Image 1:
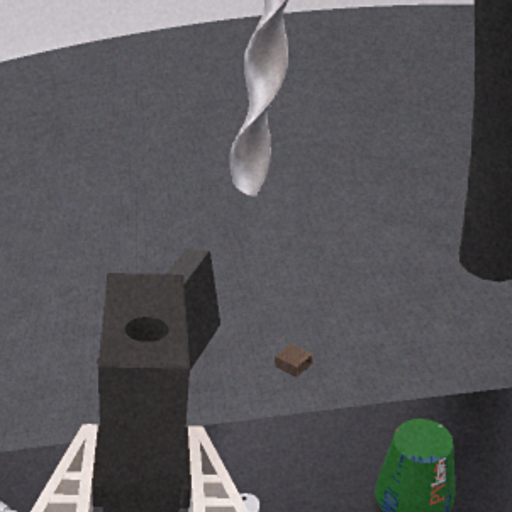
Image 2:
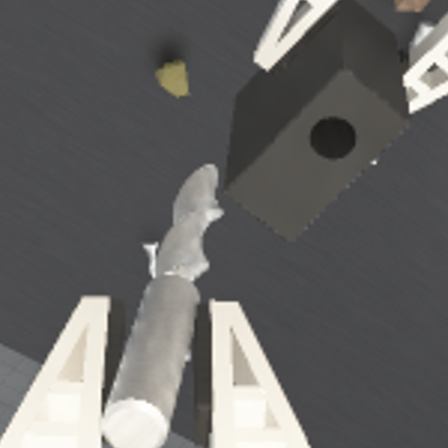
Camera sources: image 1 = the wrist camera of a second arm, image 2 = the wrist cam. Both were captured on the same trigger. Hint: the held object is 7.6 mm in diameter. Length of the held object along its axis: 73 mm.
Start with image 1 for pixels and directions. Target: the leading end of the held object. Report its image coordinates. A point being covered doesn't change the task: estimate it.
(244,187)
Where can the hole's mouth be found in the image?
(146,329)
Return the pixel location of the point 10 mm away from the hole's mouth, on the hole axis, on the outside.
(147,284)
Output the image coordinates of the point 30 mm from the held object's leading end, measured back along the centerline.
(270,34)
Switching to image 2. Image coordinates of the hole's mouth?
(333,138)
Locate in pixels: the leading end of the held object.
(205,184)
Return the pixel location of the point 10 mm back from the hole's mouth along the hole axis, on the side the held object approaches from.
(334,161)
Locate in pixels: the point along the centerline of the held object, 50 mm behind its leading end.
(162,331)
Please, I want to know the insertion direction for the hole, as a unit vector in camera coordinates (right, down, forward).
[0.15, -0.58, 0.80]
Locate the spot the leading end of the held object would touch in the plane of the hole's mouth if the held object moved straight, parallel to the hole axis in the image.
(215,122)
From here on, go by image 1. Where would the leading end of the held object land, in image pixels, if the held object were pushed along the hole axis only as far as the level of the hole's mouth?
(234,300)
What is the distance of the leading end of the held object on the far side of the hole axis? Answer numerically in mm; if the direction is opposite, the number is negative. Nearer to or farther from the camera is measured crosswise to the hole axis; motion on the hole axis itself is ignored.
13
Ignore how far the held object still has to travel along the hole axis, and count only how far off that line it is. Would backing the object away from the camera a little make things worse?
Yes
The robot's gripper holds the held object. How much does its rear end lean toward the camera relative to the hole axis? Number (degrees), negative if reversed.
2
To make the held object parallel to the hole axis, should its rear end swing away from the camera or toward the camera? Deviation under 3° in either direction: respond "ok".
ok
